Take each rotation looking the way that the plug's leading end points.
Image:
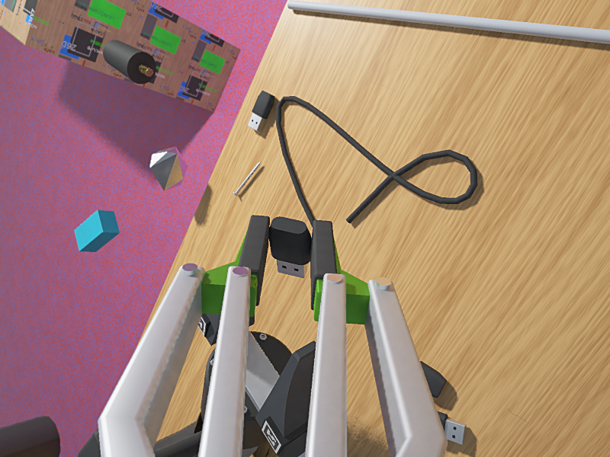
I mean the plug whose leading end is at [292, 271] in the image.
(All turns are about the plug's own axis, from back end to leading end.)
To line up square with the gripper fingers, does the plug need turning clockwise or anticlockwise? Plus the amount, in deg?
Anticlockwise, 14 degrees
